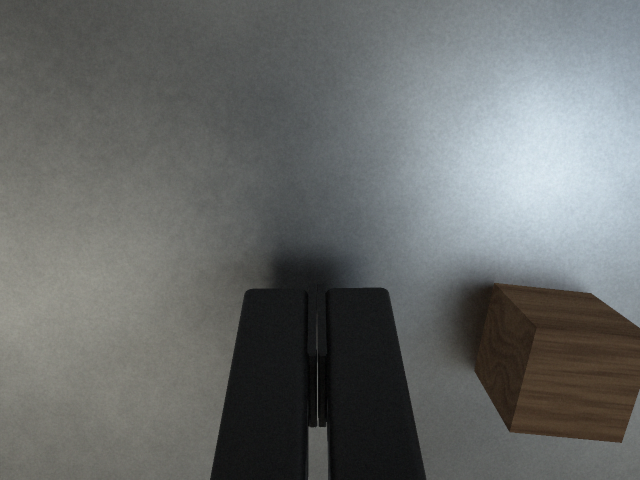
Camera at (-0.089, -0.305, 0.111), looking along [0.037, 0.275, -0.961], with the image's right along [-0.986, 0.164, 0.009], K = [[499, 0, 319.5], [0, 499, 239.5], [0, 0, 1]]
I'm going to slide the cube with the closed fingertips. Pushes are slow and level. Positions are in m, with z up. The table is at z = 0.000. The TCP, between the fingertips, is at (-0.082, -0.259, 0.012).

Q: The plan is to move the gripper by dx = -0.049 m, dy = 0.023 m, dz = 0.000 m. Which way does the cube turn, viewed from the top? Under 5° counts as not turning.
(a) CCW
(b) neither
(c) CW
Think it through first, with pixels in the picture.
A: The push goes from (316, 319) to (548, 379).
In the picture, it goes mostly right.
The center of mass is at (553, 357).
The push's line passes below the center of mass.
Pushing right, below the center of mass, turns it counterclockwise.
Answer: a
